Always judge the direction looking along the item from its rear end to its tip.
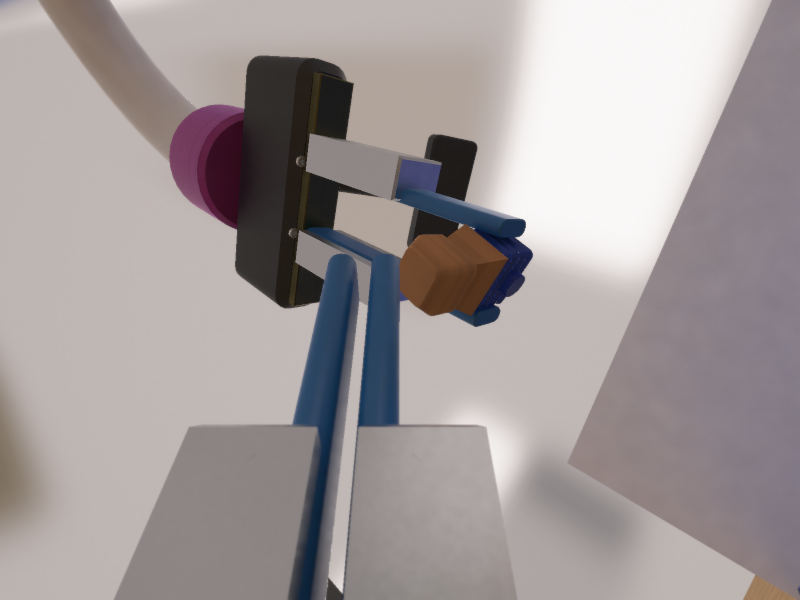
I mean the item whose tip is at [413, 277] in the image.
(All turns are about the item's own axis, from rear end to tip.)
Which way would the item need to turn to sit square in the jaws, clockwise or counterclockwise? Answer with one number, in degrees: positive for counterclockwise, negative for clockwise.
-18
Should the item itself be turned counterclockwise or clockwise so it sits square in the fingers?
clockwise
